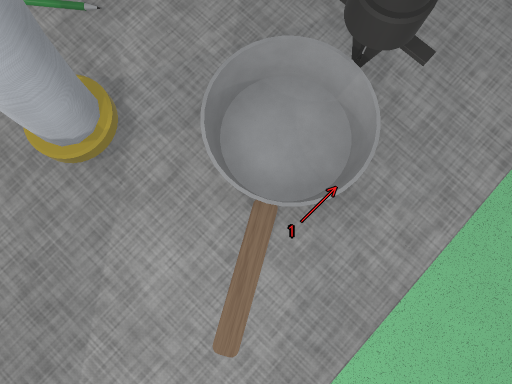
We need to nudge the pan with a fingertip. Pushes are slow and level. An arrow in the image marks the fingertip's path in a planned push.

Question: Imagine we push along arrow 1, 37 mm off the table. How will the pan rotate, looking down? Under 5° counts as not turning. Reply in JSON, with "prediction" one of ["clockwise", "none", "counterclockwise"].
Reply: {"prediction": "counterclockwise"}
